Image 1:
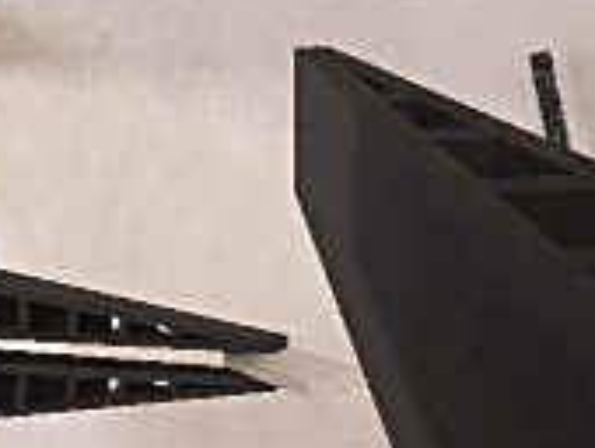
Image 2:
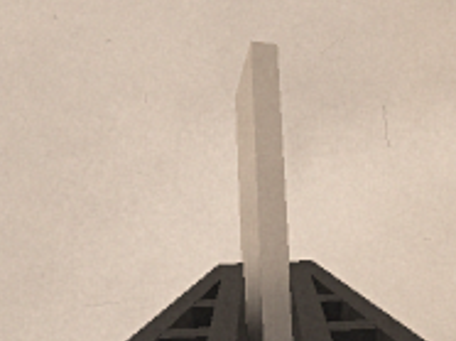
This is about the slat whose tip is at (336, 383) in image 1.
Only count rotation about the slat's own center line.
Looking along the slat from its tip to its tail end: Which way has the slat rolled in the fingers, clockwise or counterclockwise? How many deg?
12 degrees counterclockwise
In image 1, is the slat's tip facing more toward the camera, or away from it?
toward
